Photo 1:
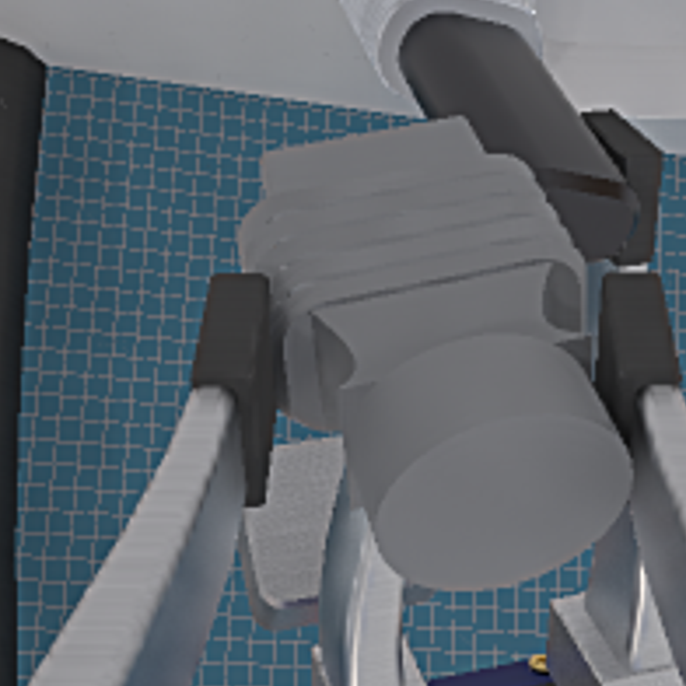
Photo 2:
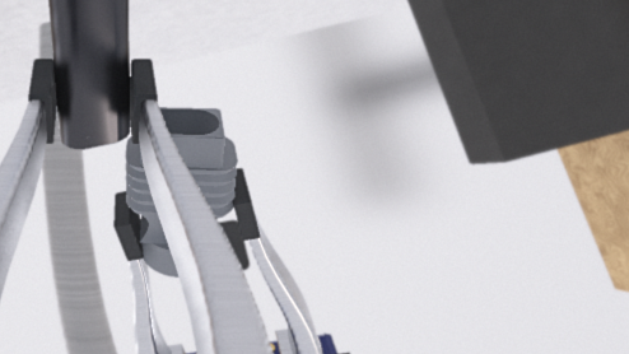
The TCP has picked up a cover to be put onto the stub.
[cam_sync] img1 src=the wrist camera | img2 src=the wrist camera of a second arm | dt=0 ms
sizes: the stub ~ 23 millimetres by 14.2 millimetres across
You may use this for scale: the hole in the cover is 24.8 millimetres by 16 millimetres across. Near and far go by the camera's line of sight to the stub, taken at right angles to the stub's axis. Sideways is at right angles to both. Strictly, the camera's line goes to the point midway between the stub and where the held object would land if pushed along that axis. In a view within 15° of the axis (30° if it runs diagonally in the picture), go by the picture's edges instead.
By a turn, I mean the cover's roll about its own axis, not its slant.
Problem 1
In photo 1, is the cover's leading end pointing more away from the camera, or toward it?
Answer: Away

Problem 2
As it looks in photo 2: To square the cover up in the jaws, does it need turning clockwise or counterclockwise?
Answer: Counterclockwise

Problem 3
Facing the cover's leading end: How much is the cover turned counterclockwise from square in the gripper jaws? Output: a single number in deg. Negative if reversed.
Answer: -3
